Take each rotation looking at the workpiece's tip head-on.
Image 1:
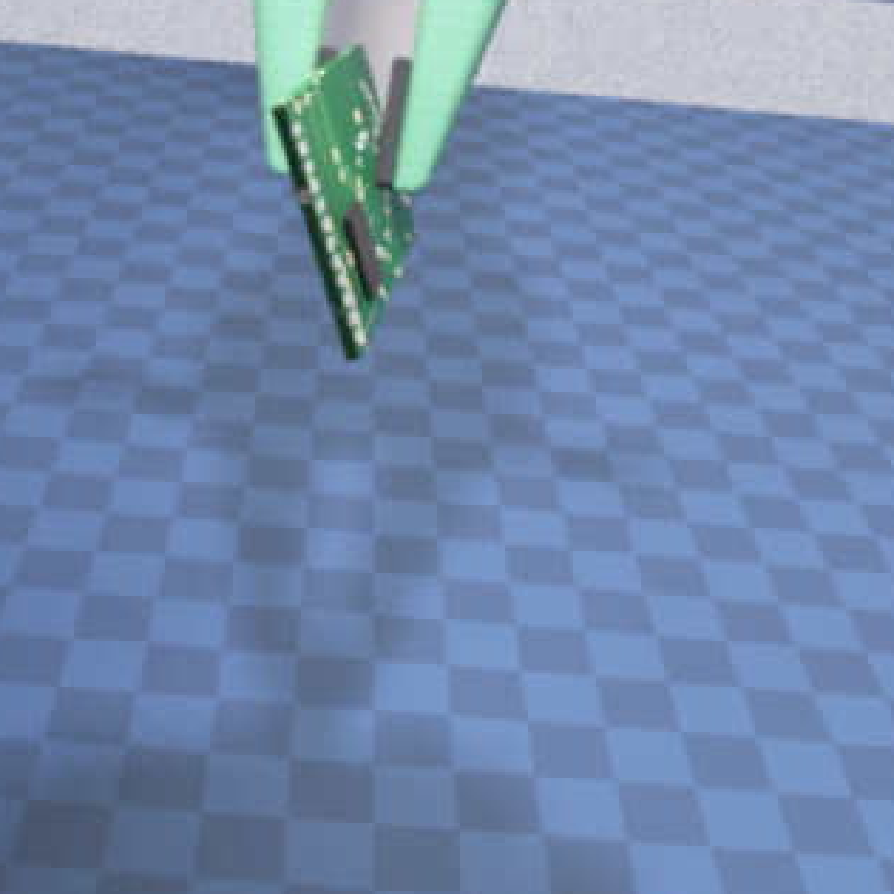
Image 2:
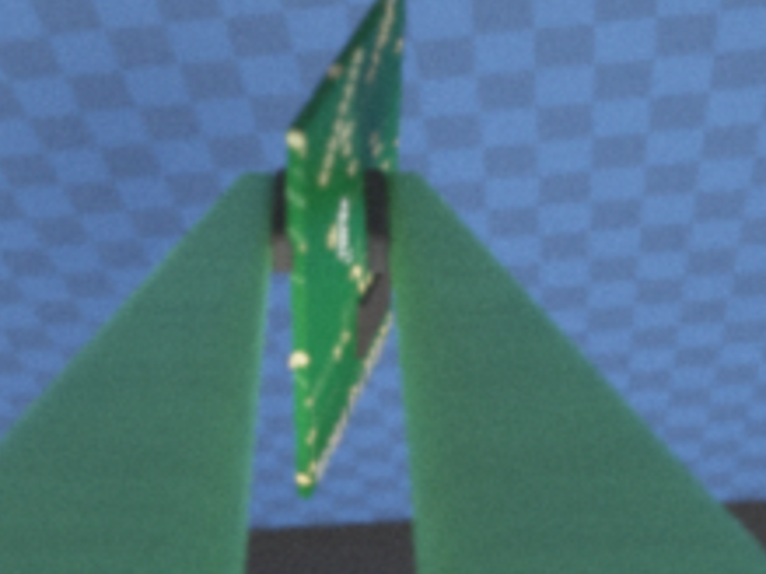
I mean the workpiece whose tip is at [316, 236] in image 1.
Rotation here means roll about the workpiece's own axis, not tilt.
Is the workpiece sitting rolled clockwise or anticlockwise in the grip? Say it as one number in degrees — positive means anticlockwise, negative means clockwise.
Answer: 23
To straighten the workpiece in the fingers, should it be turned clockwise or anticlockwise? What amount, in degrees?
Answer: Clockwise, 23 deg
